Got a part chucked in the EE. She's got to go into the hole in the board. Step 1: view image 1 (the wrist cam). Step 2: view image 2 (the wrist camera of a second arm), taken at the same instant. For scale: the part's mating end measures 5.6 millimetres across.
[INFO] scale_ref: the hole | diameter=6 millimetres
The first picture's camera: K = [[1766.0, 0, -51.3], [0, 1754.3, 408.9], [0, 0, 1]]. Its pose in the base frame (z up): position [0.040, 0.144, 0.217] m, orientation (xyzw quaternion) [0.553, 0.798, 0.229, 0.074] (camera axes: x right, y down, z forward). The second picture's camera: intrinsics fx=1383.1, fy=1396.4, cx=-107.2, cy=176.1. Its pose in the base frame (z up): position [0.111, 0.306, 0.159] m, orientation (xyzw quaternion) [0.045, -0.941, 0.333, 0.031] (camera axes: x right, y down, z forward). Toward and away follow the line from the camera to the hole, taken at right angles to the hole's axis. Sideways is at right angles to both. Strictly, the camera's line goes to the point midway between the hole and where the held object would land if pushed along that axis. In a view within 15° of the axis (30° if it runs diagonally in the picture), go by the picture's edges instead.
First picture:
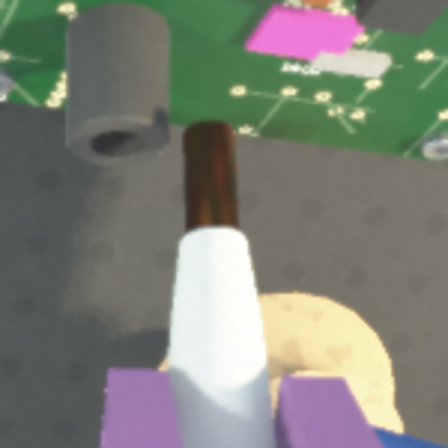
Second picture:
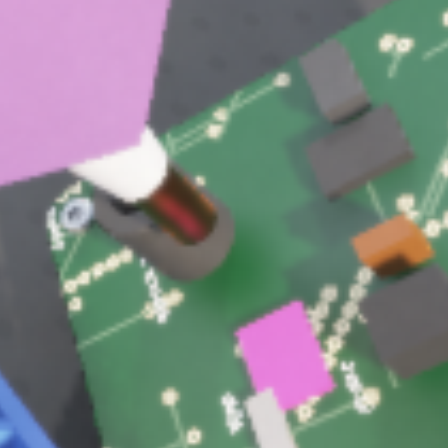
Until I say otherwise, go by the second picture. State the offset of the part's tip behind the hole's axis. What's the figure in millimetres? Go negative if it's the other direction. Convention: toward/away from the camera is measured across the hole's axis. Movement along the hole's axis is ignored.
-10.0
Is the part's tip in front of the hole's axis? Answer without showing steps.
yes
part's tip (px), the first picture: [208, 132]
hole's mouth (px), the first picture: [117, 144]
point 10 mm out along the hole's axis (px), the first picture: [117, 227]
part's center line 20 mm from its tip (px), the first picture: [214, 302]
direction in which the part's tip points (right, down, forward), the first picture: [0.02, -0.93, 0.37]
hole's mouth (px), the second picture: [131, 190]
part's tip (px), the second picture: [194, 222]
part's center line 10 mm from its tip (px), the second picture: [150, 183]
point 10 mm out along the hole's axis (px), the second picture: [85, 153]
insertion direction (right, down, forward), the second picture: [0.62, 0.41, 0.67]
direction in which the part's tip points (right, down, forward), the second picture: [0.60, 0.43, 0.68]
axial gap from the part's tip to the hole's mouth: 0.5 mm
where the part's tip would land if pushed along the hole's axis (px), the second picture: [196, 224]
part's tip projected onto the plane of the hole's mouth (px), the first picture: [208, 128]
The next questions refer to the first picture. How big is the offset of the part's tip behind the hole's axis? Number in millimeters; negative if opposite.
-2.8
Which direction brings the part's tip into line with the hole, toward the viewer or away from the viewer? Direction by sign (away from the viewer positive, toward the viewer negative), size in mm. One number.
+2.8
